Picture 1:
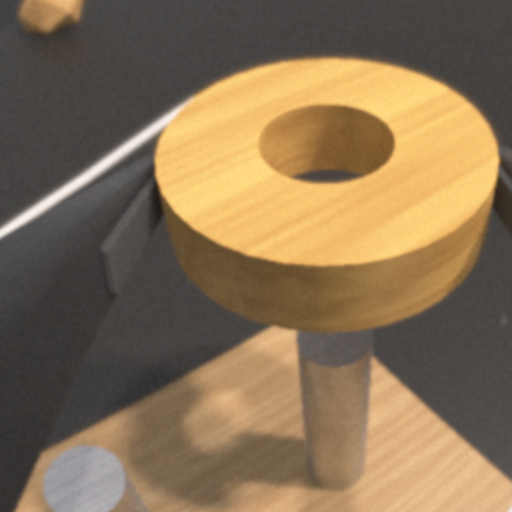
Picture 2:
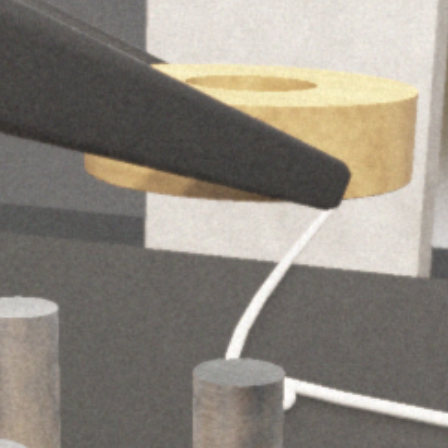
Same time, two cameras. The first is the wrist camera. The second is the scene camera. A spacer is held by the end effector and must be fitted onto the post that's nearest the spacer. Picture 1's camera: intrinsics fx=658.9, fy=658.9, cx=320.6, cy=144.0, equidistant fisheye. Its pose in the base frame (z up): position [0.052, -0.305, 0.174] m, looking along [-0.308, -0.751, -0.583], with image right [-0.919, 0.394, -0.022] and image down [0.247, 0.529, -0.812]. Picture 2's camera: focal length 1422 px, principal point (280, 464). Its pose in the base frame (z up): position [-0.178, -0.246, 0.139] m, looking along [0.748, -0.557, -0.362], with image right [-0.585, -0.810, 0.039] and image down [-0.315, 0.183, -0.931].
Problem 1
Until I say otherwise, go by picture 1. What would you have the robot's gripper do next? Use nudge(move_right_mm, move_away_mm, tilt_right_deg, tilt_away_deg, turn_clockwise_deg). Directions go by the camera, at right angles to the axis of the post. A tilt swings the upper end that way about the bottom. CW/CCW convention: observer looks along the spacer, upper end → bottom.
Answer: nudge(1.0, -0.8, 0, 0, 0)
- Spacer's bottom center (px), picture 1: (327, 208)
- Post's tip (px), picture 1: (334, 336)
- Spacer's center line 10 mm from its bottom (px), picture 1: (326, 161)
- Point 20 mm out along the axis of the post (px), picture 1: (333, 270)
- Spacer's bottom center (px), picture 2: (248, 170)
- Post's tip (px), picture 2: (239, 371)
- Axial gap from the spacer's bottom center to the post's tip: 35 mm
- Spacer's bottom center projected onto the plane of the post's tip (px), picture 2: (242, 370)
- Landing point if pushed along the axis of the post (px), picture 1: (330, 333)
